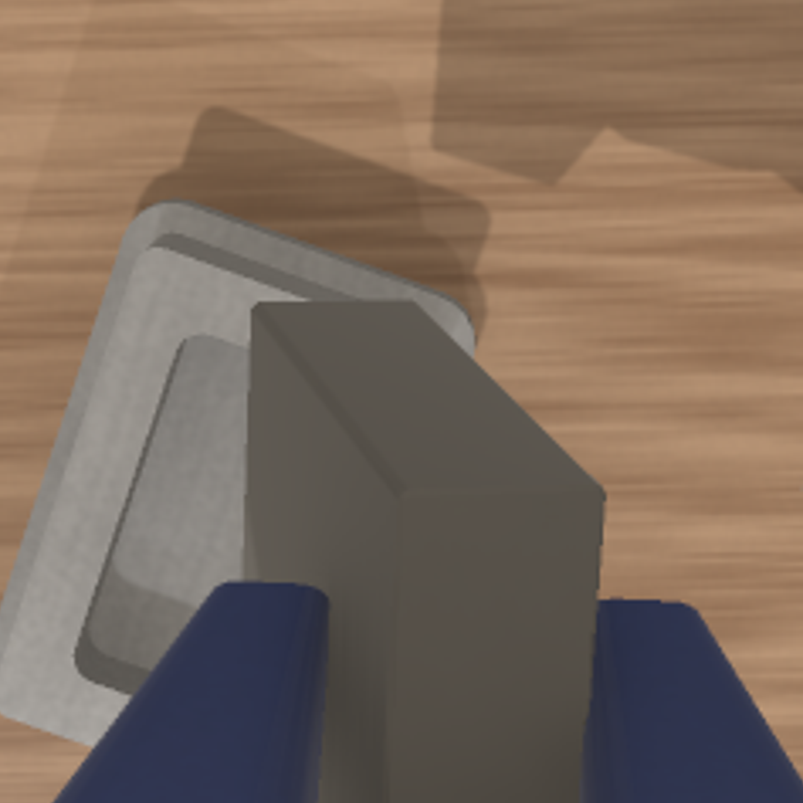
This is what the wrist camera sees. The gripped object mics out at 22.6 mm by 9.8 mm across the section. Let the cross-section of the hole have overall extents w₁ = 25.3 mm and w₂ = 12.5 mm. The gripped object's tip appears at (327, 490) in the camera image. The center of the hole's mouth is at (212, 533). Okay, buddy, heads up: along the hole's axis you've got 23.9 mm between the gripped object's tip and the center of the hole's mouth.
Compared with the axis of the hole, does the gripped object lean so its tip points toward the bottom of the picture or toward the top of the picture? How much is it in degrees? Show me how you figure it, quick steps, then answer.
Tip at (327, 490)
30 mm back along its center line: (462, 681)
If it were straight, that would be at (283, 625)
The difference has a component of 62.1 px toward the bottom of the picture
At about 20.23 px/mm, that's 62.1 / 20.23 = 3.1 mm
Its tail end leans asin(3.1 / 30) = 6° that way, so its tip points toward the top of the picture
Final answer: up, 6°
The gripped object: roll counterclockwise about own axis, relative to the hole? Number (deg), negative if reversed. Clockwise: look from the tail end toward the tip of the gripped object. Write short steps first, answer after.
Across its tip, its midline runs from (243, 492) to (409, 488)
Matched to the hole, that would run from (248, 468) to (404, 512)
So it's rolled about 17° counterclockwise
Final answer: 17
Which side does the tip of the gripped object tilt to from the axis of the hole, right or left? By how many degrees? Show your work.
Tip at (327, 490)
30 mm back along its center line: (462, 681)
If it were straight, that would be at (283, 625)
The difference has a component of 177.1 px right
At about 20.97 px/mm, that's 177.1 / 20.97 = 8.4 mm
Its tail end leans asin(8.4 / 30) = 16° that way, so its tip points left
Final answer: left, 16°
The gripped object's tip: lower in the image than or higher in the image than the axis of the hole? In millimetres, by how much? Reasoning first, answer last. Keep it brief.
Tip at (327, 490), hole at (212, 533)
Gap along the axis ≈ 23.9 mm
Pushed straight in, it lands at (352, 413)
Its miss has a component of 121.1 px toward the top of the picture
Scale that way ≈ 14.74 px/mm
Offset = 121.1 / 14.74 = 8.2 mm
Final answer: higher, 8.2 mm
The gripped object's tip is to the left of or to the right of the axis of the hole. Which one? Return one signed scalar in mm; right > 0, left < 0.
9.4
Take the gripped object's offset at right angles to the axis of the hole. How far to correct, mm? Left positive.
9.4 mm
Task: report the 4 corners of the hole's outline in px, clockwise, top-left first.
(184, 325), (363, 390), (240, 734), (66, 673)
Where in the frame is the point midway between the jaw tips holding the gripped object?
(454, 623)
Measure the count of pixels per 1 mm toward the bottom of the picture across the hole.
14.6
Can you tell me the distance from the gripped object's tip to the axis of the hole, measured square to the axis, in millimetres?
12.5 mm
